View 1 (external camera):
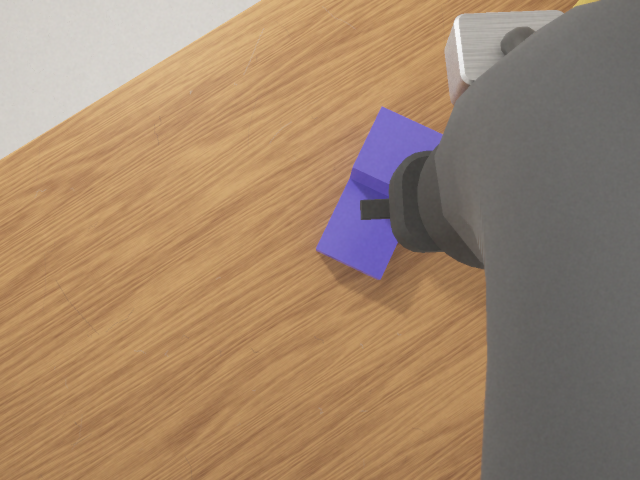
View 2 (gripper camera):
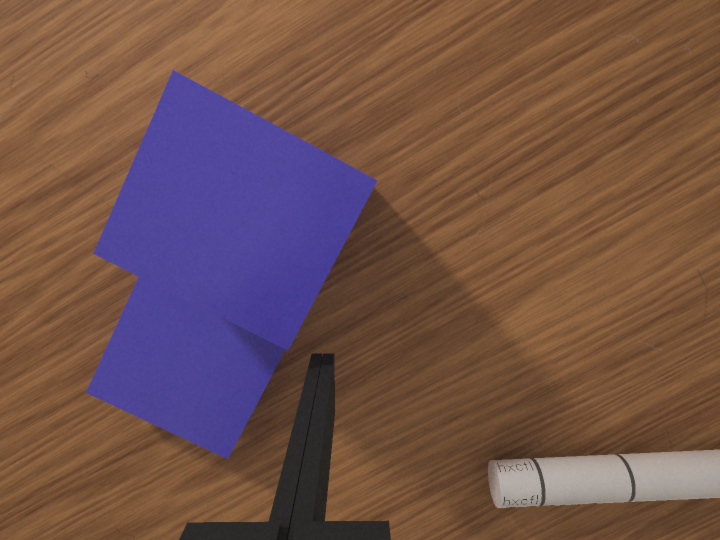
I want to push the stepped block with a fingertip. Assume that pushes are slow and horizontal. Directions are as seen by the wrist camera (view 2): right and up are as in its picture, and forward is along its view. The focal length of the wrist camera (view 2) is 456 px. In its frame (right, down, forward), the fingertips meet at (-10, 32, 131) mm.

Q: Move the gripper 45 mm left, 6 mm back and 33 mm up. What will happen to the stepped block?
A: It slides along with almost no turn.

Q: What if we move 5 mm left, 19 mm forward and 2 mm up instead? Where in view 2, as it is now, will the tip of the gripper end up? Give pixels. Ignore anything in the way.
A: (312, 361)

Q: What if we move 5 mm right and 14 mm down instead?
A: (342, 429)

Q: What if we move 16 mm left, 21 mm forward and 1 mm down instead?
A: (281, 367)

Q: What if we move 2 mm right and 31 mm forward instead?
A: (335, 360)

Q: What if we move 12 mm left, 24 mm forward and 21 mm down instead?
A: (292, 425)

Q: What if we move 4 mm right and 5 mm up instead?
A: (338, 365)
